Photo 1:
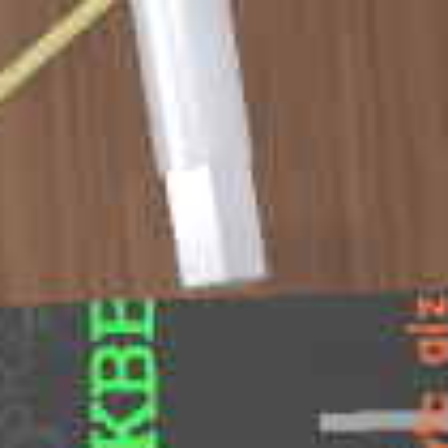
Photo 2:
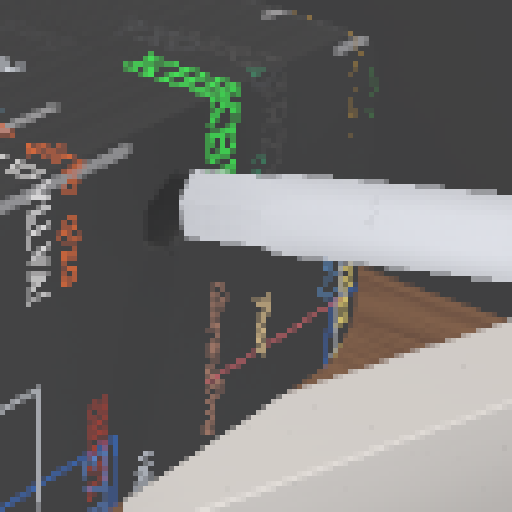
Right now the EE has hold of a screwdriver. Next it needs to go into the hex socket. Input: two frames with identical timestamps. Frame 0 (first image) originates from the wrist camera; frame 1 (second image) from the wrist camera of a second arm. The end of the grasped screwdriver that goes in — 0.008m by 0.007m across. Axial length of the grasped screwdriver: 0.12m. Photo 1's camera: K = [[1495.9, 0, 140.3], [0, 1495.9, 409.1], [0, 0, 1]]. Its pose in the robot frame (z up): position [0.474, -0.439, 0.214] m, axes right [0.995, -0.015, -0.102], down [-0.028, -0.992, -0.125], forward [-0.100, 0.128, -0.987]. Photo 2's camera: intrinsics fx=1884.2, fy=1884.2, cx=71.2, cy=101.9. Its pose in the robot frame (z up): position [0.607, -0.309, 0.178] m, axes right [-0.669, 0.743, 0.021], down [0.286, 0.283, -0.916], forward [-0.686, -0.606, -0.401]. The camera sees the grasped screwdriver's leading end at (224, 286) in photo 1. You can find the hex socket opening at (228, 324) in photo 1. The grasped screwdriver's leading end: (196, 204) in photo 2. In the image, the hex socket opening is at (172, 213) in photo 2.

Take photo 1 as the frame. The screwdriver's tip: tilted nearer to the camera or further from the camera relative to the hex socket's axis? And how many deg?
11° further
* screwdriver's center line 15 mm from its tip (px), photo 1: (196, 108)
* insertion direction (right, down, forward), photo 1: [0.02, 0.99, -0.13]
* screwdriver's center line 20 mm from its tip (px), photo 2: (372, 223)
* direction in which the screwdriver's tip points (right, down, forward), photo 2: [-0.81, -0.06, 0.58]
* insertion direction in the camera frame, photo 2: [-0.74, -0.28, 0.61]
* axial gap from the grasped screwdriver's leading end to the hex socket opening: 2.8 mm
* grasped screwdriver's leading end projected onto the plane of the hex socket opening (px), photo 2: (174, 195)
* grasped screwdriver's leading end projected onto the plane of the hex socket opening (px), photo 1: (225, 320)
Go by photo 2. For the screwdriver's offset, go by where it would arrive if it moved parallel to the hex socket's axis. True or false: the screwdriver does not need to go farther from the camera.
False
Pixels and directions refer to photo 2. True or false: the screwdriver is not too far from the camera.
True
